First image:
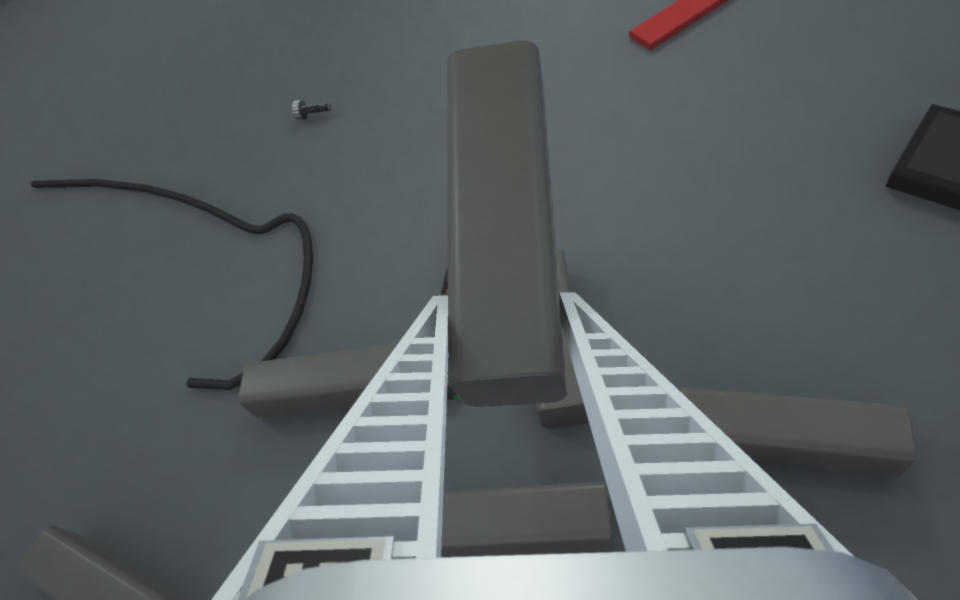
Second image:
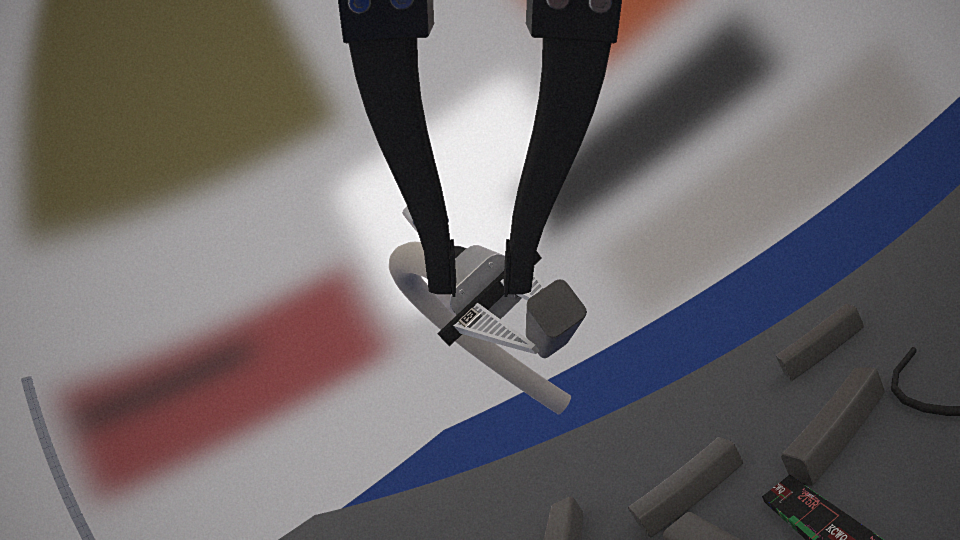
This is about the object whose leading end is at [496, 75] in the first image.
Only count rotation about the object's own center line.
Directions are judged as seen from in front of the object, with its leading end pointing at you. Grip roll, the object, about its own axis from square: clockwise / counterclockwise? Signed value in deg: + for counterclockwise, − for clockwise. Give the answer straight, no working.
-10
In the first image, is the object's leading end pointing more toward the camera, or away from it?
away
